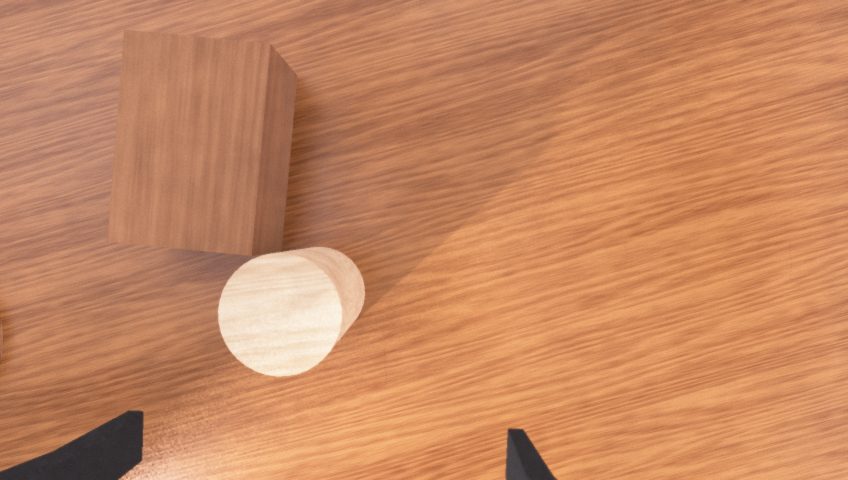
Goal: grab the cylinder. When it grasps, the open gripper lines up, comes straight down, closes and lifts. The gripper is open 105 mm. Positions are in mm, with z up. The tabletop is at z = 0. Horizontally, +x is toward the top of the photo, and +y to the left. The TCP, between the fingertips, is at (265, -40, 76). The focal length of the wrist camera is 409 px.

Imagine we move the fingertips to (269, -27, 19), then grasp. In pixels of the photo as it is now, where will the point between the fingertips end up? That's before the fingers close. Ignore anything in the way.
(327, 365)

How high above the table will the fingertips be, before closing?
19 mm

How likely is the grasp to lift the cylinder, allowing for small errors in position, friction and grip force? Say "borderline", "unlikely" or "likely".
unlikely
